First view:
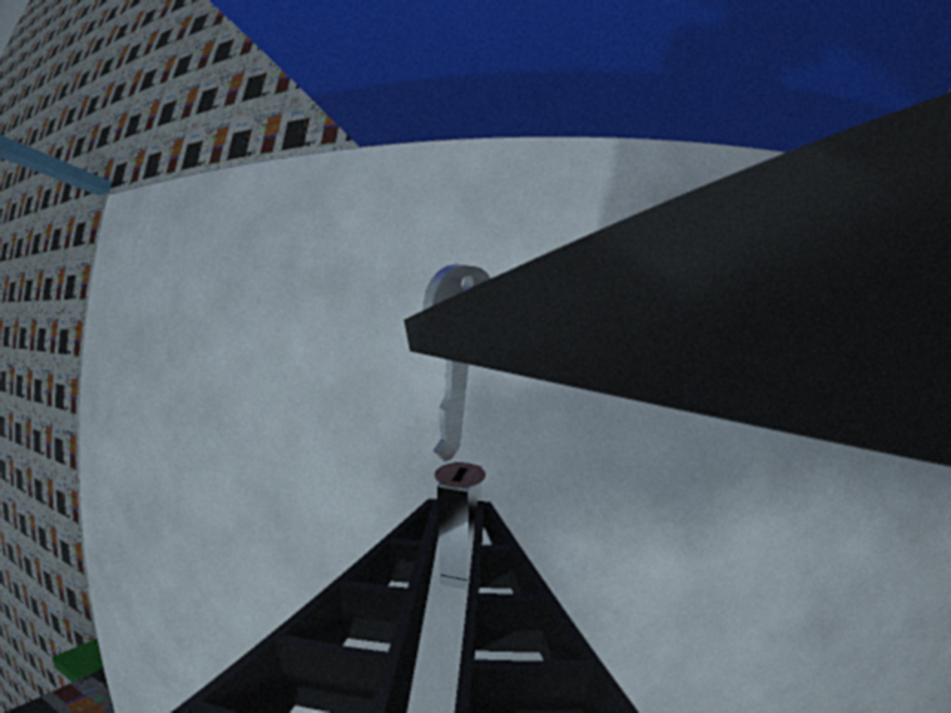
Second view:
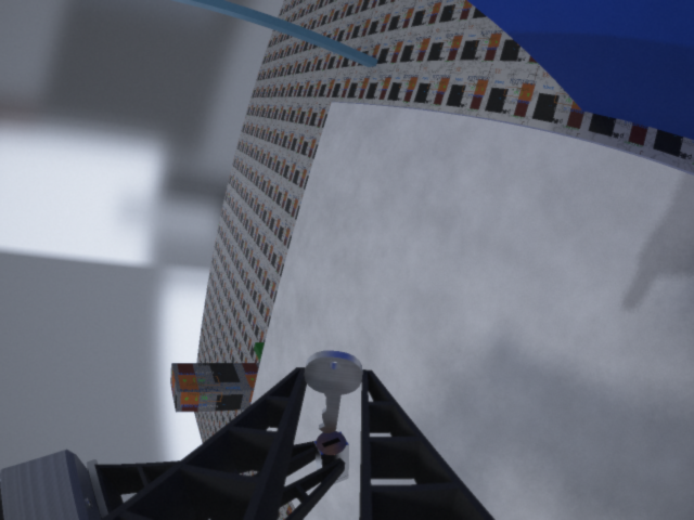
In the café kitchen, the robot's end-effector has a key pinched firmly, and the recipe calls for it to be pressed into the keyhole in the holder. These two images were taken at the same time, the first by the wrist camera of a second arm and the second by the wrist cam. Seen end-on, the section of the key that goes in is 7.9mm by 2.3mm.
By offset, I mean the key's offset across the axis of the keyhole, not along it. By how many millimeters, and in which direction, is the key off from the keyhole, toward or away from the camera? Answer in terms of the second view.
4 mm away from the camera
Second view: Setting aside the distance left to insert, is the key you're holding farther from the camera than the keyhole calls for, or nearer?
Farther
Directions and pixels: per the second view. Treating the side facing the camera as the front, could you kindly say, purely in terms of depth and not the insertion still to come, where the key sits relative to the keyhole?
Behind it
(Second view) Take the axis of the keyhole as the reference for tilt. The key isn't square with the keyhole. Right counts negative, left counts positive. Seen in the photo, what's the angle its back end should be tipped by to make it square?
5°
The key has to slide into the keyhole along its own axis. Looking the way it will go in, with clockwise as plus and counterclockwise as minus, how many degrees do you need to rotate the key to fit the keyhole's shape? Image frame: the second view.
-29°
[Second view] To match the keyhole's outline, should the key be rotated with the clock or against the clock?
against
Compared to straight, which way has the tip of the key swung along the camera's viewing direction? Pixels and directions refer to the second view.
Away from the camera
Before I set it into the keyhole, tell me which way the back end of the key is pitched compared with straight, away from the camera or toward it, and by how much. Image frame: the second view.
Toward the camera by 3°
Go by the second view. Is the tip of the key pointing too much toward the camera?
No
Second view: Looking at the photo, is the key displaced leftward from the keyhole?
Yes
